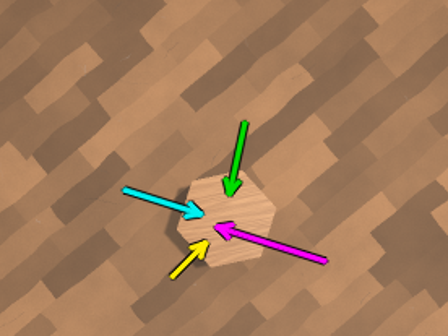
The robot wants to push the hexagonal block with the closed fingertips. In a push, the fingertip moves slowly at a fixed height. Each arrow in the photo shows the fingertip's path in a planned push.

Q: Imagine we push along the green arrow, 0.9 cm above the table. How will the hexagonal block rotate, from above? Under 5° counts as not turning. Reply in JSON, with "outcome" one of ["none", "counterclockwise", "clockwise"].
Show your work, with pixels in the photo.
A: The push goes from (244, 123) to (229, 193).
In the photo, it goes mostly down.
The center of mass is at (224, 220).
The push's line passes through the center of mass.
Pushing down, through the center of mass, slides it with almost no turn.
Answer: {"outcome": "none"}
